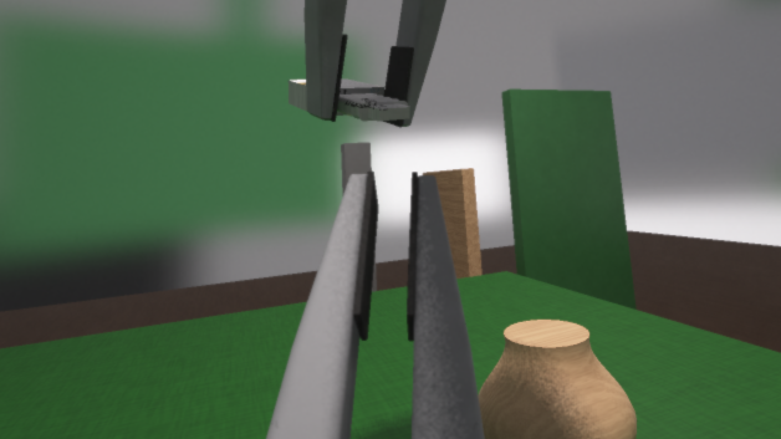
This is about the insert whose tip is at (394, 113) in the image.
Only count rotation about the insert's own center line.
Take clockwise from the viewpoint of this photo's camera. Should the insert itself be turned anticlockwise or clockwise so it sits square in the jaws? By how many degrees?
clockwise, 8.8°
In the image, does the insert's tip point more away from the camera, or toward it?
toward
